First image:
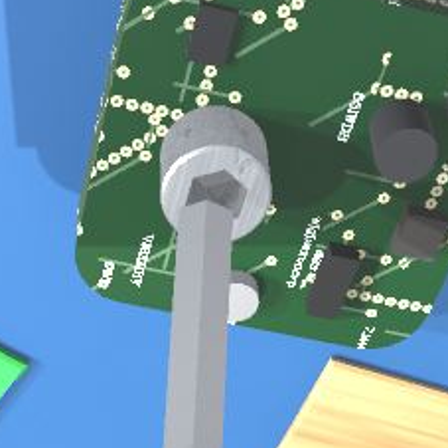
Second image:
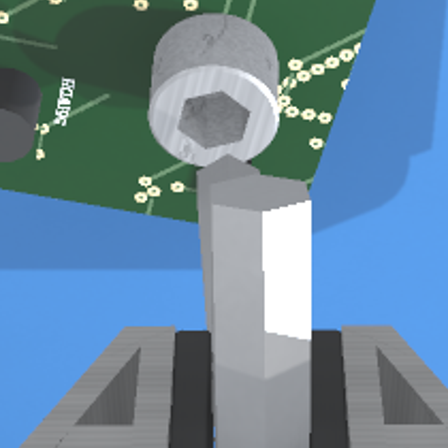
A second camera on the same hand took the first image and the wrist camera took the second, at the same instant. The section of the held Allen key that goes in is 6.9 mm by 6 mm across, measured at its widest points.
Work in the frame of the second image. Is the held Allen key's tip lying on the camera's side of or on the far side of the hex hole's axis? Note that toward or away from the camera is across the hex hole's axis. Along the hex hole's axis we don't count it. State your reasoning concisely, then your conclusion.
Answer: The second image: tip at (228, 186), hex hole at (213, 120)
The first image: tip at (205, 216), hex hole at (216, 198)
Let g be the gap along the axis, d the offset away from the second image's camera, and s the offset to the right in the second image
s ≈ 1.6 mm
In the second image it looks 6.3 mm out along the axis: 0.62 g + 0.78 d - 0.01 s = 6.3
In the first image it looks 1.8 mm out along the axis: 0.53 g - 0.84 d - 0.11 s = 1.8
Solving: g = 7.3 mm, d = 2.3 mm
=> far side
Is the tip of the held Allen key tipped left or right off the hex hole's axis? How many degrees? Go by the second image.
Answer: left, 3°
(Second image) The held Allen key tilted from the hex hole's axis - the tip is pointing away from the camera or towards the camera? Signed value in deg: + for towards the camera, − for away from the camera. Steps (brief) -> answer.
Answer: If it were straight, the held Allen key would be seen about 41° from end-on
It's seen about 20° from end-on
Its rear end leans 41 - 20 = 21° towards the camera, so its tip points away from the camera
=> -21
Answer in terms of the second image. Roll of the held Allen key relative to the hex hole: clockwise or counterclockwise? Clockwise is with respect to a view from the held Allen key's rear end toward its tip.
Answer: counterclockwise
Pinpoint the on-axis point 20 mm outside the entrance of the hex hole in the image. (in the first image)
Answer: (223, 302)
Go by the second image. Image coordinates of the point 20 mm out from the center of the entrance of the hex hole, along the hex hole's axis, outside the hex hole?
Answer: (208, 261)
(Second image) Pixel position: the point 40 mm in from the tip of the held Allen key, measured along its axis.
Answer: (254, 378)
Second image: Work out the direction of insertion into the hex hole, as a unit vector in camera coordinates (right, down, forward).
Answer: [-0.02, -0.62, 0.79]
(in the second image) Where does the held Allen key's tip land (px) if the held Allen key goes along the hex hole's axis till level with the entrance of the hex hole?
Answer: (229, 138)
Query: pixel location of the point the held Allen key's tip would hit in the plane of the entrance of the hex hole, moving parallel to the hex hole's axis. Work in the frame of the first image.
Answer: (203, 180)
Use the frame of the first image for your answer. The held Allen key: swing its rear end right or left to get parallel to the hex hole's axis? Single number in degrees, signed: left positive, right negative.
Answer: -6
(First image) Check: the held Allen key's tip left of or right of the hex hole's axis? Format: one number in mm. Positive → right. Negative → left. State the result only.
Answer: -1.3
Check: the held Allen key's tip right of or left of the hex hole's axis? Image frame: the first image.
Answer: left
